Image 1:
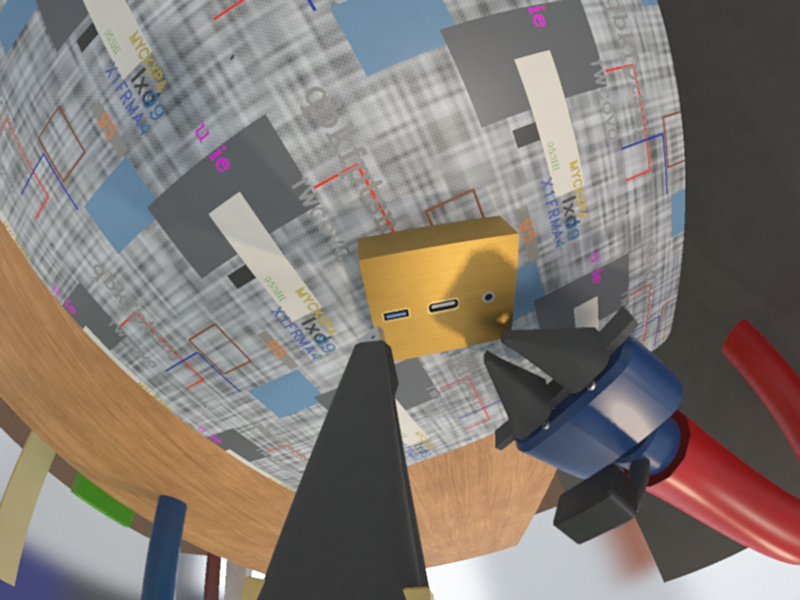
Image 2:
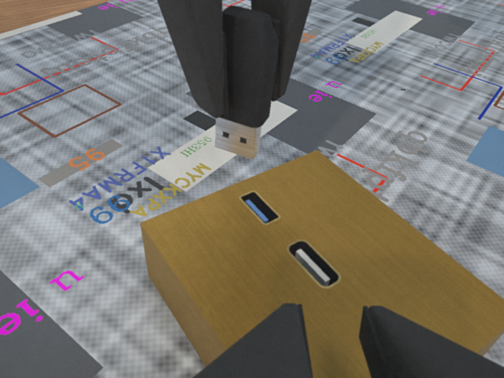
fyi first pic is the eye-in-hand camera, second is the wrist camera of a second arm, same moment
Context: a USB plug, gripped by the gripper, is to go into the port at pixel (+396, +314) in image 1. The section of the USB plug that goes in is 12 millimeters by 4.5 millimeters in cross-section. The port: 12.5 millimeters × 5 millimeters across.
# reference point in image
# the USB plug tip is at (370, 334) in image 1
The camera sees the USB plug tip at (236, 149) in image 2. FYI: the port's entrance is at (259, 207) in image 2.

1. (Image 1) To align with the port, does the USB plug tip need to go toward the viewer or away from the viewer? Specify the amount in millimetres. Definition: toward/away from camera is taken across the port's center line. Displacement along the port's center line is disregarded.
toward, 0.1 mm

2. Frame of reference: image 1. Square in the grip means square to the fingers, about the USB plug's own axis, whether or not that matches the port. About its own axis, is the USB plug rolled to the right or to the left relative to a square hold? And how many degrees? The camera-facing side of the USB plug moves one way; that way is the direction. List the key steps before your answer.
Across its leading end, its midline runs from (361, 342) to (380, 327)
Square in the fingers, that would run from (358, 337) to (383, 332)
So it's rolled about 31° to the left
Answer: left, 31 degrees

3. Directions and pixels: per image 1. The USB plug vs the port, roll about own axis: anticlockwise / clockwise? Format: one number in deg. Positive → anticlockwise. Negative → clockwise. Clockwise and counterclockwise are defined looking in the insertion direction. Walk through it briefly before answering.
Across its leading end, its midline runs from (361, 342) to (380, 327)
Matched to the port, that would run from (358, 337) to (383, 332)
So it's rolled about 31° anticlockwise
Answer: 31

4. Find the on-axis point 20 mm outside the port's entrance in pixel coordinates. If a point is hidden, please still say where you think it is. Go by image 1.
(402, 342)

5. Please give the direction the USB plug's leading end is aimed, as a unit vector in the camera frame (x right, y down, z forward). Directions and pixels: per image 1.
[-0.16, -0.57, 0.81]

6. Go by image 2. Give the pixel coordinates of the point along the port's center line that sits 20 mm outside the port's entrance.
(265, 151)

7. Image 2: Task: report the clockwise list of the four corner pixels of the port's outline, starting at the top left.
(239, 197), (253, 191), (279, 217), (265, 224)

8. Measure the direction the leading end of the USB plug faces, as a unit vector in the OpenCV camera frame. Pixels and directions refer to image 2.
[-0.08, 0.72, 0.68]

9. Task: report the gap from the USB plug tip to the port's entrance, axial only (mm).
11.8 mm

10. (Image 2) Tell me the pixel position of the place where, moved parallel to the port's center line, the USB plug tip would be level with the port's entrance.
(235, 180)

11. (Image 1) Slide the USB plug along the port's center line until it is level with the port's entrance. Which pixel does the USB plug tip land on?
(369, 319)

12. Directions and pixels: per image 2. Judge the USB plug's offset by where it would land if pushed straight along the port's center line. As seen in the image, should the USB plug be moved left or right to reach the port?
Right

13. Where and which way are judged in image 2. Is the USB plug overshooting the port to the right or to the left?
left
